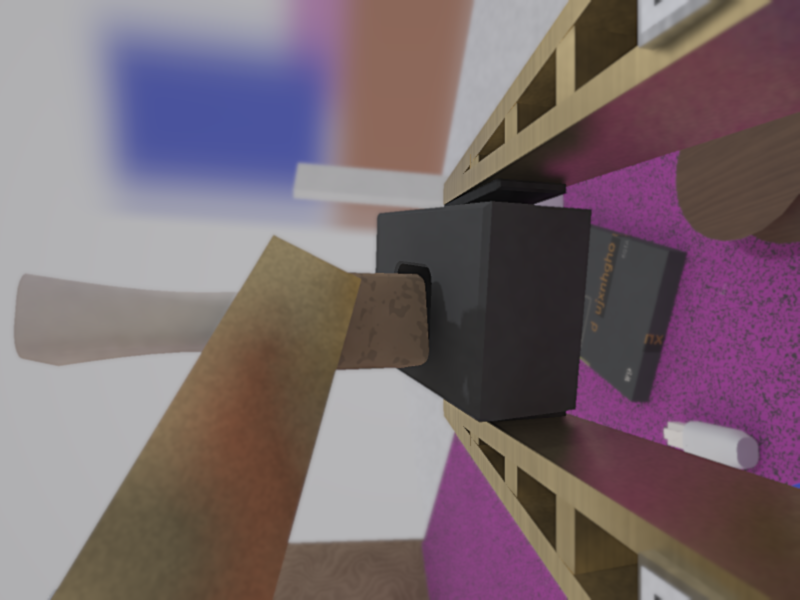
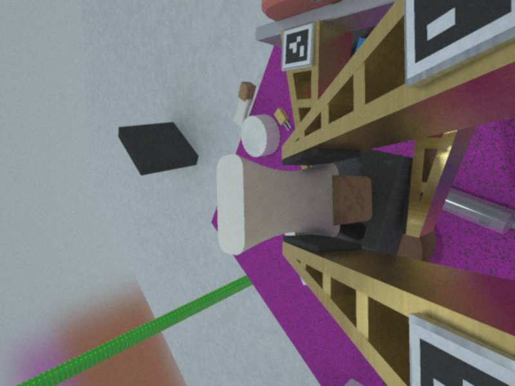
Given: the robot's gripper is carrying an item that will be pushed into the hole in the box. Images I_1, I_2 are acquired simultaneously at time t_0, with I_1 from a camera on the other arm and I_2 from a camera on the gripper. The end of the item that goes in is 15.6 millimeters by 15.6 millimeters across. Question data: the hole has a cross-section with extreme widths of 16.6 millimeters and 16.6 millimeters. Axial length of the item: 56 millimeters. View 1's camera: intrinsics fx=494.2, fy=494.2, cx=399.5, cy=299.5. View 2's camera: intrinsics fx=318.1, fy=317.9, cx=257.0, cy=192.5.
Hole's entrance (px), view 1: (410, 307)
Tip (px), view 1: (409, 323)
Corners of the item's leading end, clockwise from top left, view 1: (393, 291), (424, 274), (429, 361), (397, 366)
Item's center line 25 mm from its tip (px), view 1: (268, 323)
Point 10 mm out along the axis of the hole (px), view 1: (361, 308)
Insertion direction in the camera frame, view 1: [0.92, -0.02, 0.40]
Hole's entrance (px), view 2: (347, 213)
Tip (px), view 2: (352, 198)
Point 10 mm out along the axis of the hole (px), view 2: (332, 214)
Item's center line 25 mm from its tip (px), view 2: (308, 200)
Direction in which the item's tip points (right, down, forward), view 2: [0.74, -0.01, 0.67]
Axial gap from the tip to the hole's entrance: 2.9 mm
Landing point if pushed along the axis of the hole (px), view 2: (356, 198)
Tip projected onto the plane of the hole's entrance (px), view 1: (424, 322)
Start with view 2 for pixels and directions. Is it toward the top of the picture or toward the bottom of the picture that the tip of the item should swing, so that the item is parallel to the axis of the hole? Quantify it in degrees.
Down, 1 degree
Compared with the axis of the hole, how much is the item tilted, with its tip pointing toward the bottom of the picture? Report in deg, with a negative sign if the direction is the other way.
-1
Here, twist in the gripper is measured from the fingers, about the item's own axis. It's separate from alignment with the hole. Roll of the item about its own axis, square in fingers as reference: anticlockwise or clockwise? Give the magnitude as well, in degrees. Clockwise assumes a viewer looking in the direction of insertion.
0 degrees
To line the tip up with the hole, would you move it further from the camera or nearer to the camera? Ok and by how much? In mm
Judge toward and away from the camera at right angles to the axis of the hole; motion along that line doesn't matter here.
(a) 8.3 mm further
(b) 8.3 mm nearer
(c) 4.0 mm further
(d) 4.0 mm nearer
c
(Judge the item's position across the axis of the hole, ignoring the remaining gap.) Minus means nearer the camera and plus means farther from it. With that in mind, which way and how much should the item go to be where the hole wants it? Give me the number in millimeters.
+4.0 mm
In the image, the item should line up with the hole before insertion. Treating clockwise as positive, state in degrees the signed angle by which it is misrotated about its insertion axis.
-17°
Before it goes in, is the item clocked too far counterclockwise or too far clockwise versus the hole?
counterclockwise
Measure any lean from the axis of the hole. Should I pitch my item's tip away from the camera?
Yes.
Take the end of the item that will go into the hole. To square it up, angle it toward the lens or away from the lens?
Away from the lens
